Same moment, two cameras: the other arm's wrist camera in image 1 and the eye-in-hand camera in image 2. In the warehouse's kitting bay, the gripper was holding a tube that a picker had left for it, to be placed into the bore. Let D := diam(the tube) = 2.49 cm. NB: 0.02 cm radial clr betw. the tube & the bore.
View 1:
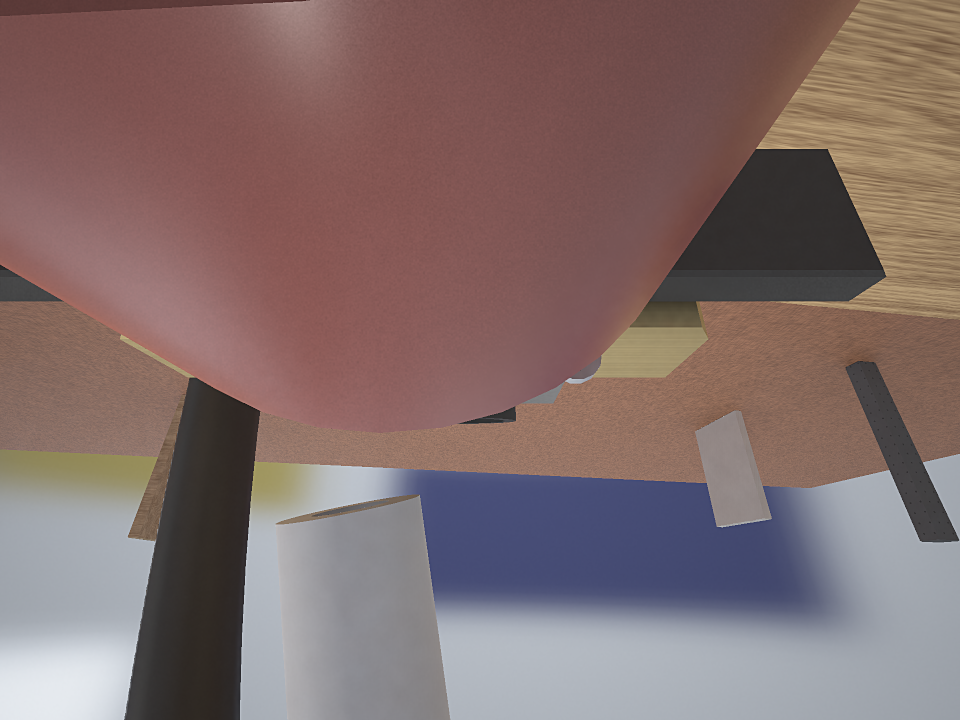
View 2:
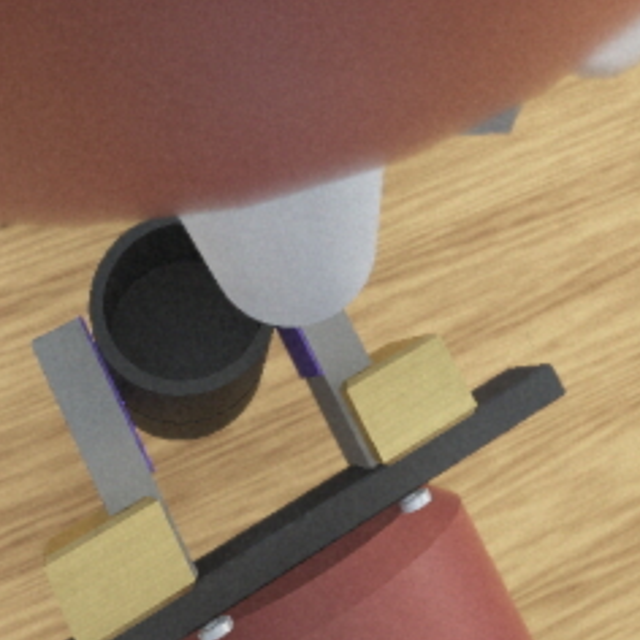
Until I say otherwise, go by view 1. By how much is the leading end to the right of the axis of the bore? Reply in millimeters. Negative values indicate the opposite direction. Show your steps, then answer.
Leading end at (351, 508), bore at (441, 421)
Gap along the axis ≈ 15.9 mm
Pushed straight in, it lands at (356, 420)
Its miss has a component of 84.8 px left
Scale that way ≈ 5.24 px/mm
Offset = 84.8 / 5.24 = 16.2 mm
Answer: -16.2
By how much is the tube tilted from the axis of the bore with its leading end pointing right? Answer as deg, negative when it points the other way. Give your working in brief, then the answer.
Leading end at (351, 508)
30 mm back along its center line: (370, 695)
If it were straight, that would be at (340, 695)
The difference has a component of 30.4 px right
At about 6.24 px/mm, that's 30.4 / 6.24 = 4.9 mm
Its tail end leans asin(4.9 / 30) = 9° that way, so its leading end points left
Answer: -9
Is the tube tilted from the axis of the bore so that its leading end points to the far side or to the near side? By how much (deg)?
4° to the far side
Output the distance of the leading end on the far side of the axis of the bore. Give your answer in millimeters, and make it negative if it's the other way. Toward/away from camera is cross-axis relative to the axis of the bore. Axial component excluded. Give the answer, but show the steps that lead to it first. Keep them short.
View 1: leading end at (351, 508), bore at (441, 421)
View 2: leading end at (292, 241), bore at (185, 298)
Let g be the gap along the axis, d the offset away from view 1's camera, and s the offset to the right in view 1
s ≈ -16.2 mm
In view 1 it looks 15.7 mm out along the axis: 1.0 g + 0.05 d = 15.7
In view 2 it looks 8.0 mm out along the axis: 0.28 g + 0.92 d - 0.27 s = 8.0
Solving: g = 15.7 mm, d = -0.8 mm
Answer: -0.8
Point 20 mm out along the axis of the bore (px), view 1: (439, 527)
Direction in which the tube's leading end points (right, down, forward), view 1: [-0.17, -0.96, 0.22]
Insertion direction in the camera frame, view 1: [0.00, -0.98, 0.19]
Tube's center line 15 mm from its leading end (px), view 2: (287, 217)
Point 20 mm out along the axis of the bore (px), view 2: (185, 258)
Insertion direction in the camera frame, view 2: [-0.14, 0.49, 0.86]
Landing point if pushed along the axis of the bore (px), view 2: (284, 274)
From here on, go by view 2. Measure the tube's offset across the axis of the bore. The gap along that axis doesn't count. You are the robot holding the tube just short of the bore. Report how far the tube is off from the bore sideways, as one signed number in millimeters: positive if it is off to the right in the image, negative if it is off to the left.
+15.1 mm
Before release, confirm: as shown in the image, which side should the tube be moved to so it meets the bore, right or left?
Left
